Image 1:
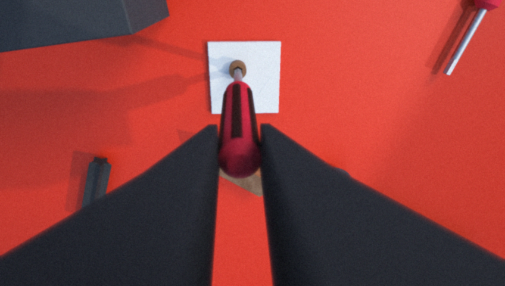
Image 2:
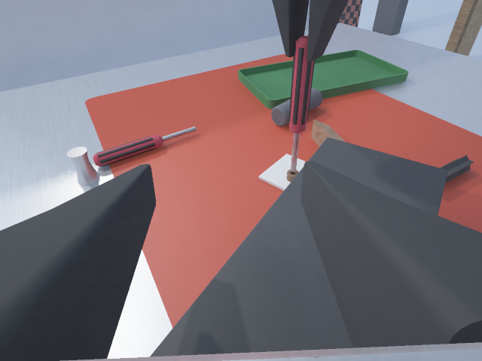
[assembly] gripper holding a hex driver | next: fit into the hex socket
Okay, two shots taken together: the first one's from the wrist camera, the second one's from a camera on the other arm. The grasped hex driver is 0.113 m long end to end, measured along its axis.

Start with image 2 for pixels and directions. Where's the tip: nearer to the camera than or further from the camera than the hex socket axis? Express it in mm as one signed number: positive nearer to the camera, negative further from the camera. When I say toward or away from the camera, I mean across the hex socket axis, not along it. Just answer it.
-0.1

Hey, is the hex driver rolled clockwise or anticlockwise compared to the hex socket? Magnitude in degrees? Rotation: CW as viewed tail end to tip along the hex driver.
Can't tell exactly from this view: somewhere between 22° clockwise and 7° anticlockwise. A closer look or another angle would help.
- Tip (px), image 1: (237, 72)
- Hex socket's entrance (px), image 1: (237, 71)
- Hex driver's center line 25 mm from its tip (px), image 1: (238, 83)
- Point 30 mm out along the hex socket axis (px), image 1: (238, 84)
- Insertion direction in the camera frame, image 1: [-0.05, -0.44, 0.90]
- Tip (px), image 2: (293, 170)
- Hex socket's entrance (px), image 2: (293, 172)
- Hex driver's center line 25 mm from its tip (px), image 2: (295, 147)
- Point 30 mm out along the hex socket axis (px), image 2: (295, 144)
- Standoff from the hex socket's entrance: 2.1 mm
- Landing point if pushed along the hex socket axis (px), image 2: (293, 172)
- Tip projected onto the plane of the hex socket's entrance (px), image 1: (237, 71)
